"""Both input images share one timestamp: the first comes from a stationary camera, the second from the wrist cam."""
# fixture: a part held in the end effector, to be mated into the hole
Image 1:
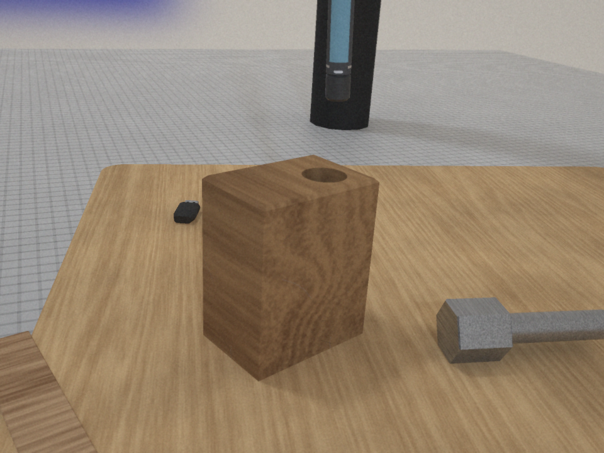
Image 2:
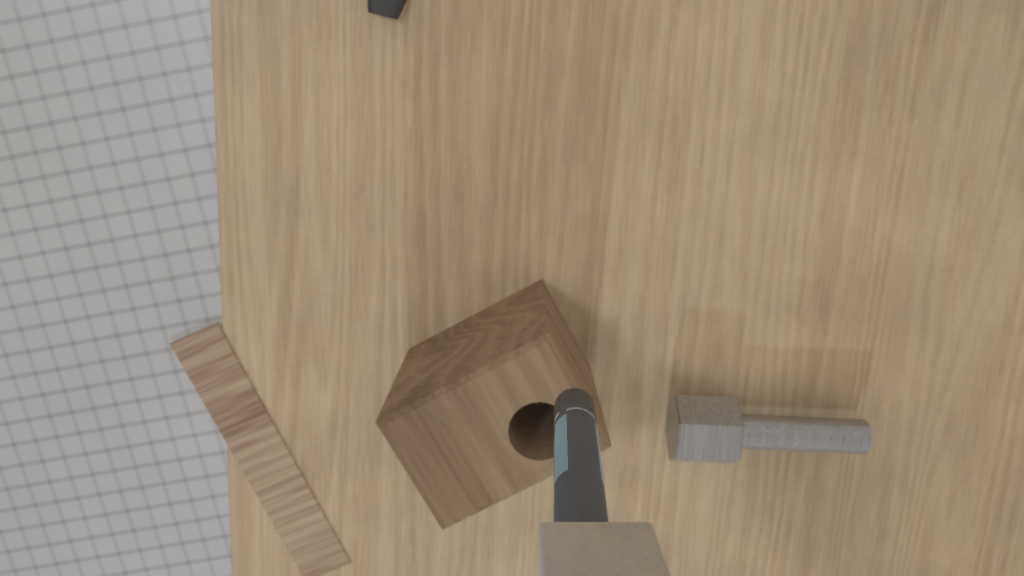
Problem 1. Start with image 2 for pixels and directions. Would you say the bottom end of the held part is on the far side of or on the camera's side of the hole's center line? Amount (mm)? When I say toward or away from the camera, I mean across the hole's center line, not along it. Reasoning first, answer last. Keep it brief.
Image 2: leading end at [574, 405], hole at [539, 431]
Image 1: leading end at [337, 99], hole at [324, 174]
Let g be the gap along the axis, d the offset away from image 2's camera, and s the offset to the right in image 2
s ≈ 9.3 mm
In image 2 it looks -5.6 mm out along the axis: 0.4 g + 0.91 d - 0.05 s = -5.6
In image 1 it looks 28.4 mm out along the axis: 0.95 g - 0.29 d + 0.12 s = 28.4
Solving: g = 23.8 mm, d = -16.1 mm
So: 16.1 mm to the camera's side
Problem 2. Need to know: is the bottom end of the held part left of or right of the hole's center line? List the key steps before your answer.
Leading end at [574, 405], hole at [539, 431]
Gap along the axis ≈ 23.8 mm
Pushed straight in, it lands at [568, 370]
Its miss has a component of 35.6 px right
Scale that way ≈ 3.8 px/mm
Offset = 35.6 / 3.8 = 9.4 mm
So: Right
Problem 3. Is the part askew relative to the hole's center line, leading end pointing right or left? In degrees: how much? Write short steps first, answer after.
Leading end at [574, 405]
30 mm back along its center line: [577, 465]
If it were straight, that would be at [584, 463]
The difference has a component of 7.3 px left
At about 5.17 px/mm, that's 7.3 / 5.17 = 1.4 mm
Its rear end leans asin(1.4 / 30) = 3° that way, so its leading end points right
So: 3° right
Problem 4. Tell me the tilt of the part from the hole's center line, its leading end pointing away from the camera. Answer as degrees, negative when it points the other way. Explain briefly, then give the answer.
Leading end at [574, 405]
30 mm back along its center line: [577, 465]
If it were straight, that would be at [584, 463]
The difference has a component of 2.2 px away from the camera
At about 4.75 px/mm, that's 2.2 / 4.75 = 0.5 mm
Its rear end leans asin(0.5 / 30) = 1° that way, so its leading end points towards the camera
So: -1
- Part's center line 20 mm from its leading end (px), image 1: [339, 44]
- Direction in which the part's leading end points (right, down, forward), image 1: [-0.02, 0.91, 0.42]
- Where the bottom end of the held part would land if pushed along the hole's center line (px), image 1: [332, 160]
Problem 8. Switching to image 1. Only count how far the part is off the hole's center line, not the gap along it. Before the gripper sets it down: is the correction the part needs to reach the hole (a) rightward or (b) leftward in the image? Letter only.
b
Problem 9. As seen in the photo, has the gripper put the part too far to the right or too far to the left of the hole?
It has put it too far to the right.
